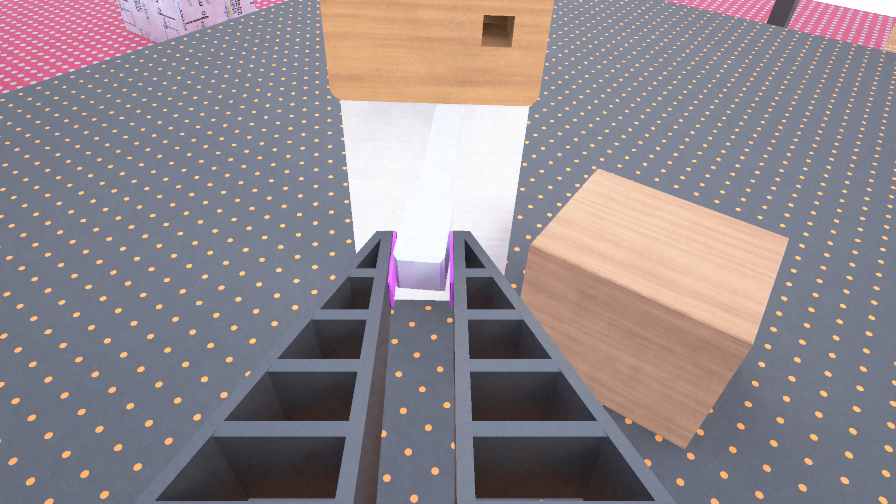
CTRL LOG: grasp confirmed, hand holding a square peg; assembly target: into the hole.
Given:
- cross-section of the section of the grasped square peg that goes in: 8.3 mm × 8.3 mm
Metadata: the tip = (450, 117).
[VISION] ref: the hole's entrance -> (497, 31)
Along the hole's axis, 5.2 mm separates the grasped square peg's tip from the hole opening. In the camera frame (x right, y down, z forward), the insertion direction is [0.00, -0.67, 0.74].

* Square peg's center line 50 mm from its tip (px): (429, 224)
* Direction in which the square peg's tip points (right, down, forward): [0.11, -0.71, 0.69]
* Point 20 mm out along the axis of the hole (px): (503, 59)
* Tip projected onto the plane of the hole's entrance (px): (449, 109)
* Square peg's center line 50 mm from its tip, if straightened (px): (450, 215)

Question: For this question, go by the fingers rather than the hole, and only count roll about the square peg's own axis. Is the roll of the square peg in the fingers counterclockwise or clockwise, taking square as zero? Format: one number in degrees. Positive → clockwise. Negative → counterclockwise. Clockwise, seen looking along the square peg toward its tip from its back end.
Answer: 0

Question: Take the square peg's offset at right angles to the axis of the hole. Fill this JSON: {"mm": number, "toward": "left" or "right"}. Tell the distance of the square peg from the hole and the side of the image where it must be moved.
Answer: {"mm": 16.5, "toward": "right"}

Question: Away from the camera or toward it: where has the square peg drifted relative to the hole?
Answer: Away from it

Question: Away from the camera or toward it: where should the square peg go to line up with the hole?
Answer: Toward it

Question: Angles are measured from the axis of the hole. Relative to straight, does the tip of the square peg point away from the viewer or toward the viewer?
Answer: toward

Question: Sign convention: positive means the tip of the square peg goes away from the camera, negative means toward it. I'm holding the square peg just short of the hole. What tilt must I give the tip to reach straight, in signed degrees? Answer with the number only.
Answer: 3

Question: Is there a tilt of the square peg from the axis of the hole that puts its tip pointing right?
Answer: Yes
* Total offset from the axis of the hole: 28.5 mm
